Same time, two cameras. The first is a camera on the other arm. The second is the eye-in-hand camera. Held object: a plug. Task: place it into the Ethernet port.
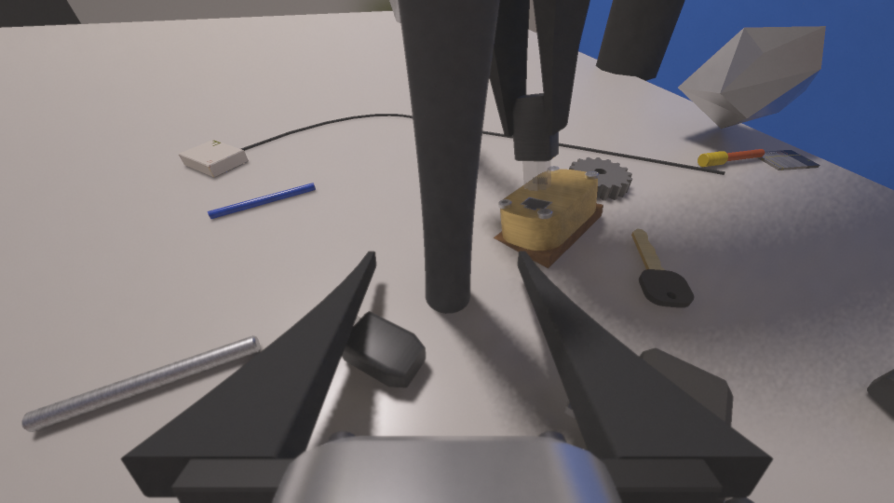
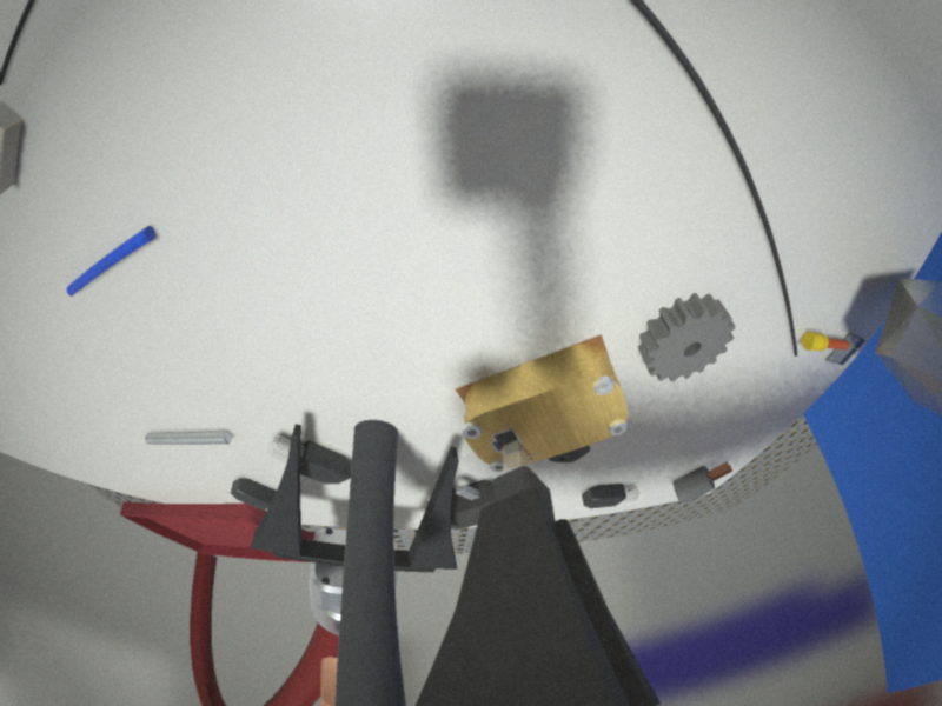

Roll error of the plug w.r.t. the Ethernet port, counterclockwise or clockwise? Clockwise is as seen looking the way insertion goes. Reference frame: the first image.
counterclockwise
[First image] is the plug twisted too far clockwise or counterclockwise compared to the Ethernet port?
counterclockwise
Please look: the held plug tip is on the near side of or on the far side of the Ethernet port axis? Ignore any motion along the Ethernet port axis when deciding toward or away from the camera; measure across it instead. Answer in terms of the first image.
far side
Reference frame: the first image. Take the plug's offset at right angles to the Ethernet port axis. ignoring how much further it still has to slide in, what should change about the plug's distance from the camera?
make it closer
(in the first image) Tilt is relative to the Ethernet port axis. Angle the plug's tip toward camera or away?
away
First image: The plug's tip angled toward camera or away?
toward
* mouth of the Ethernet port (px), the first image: (536, 203)
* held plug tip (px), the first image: (537, 187)
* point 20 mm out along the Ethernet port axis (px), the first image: (535, 165)
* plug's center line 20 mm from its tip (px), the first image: (536, 147)
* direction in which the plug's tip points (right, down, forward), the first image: [0.16, 0.86, 0.48]
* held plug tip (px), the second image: (518, 452)
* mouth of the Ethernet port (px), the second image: (509, 442)
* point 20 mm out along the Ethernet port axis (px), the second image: (511, 487)
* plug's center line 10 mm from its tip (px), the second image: (521, 473)
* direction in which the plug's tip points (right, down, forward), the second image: [0.01, -0.53, 0.85]
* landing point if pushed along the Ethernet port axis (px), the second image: (517, 437)
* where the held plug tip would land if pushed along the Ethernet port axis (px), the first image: (537, 199)
